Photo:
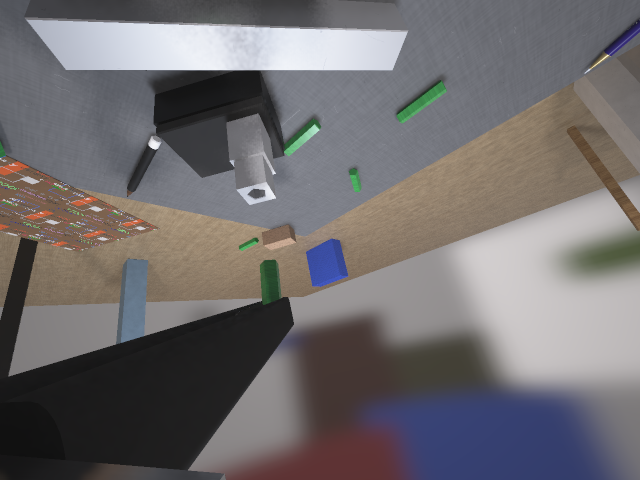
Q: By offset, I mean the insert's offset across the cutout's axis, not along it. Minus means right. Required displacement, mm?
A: 2 mm
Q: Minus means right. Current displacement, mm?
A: -2 mm
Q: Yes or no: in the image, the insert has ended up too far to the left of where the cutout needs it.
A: No
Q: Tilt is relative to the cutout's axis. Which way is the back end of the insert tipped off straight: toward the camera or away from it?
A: The back end is tipped toward the camera.
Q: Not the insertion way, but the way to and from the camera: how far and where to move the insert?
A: 6 mm closer to the camera
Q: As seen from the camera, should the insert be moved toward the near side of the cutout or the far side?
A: near
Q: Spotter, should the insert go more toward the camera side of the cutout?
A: Yes
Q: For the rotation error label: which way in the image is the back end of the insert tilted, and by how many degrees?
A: Left, 3°
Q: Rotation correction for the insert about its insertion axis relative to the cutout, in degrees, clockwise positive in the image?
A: +13
